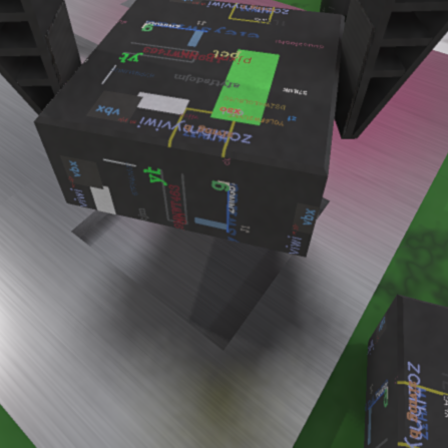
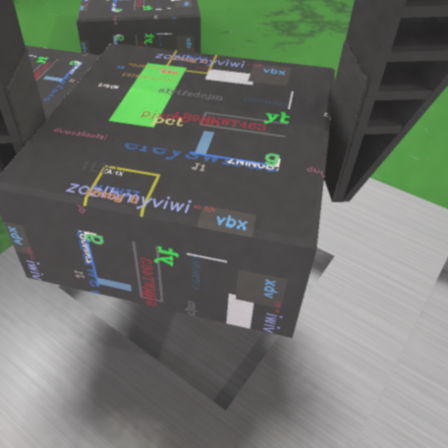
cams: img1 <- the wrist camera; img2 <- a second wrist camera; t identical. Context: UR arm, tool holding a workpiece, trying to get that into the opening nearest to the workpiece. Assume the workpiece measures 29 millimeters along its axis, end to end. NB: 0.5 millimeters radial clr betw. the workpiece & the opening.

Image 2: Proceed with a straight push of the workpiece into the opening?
Not yet. Turn the workpiece 22° clockwise, as seen from its back end. Move the workpiece 3.1 mm to the right and 3.5 mm further from the camera. Then slide it straight in.
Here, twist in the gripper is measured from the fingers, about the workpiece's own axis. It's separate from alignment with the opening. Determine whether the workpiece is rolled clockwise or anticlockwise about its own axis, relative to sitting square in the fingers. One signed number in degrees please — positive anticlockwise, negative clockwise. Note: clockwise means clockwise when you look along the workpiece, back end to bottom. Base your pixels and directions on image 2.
-16
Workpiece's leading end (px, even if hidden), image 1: (211, 146)
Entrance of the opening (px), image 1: (203, 215)
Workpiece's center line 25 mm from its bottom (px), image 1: (210, 72)
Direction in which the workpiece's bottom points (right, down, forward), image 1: [0.02, 0.71, 0.71]
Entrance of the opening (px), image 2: (199, 271)
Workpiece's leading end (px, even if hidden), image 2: (188, 213)
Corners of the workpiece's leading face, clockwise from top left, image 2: (123, 133), (311, 162), (287, 335), (33, 277)
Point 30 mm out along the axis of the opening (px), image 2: (200, 198)
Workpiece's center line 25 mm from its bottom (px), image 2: (186, 131)
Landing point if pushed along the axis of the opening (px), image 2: (188, 280)
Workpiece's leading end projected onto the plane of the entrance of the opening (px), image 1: (213, 207)
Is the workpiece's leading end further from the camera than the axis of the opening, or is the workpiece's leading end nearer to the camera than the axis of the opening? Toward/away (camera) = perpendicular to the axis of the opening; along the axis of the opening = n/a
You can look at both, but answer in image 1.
Further
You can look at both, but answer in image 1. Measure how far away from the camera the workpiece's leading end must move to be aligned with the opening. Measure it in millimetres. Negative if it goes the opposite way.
-3.3
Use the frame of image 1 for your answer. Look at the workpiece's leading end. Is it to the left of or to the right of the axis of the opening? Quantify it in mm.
Right, 3.3 mm
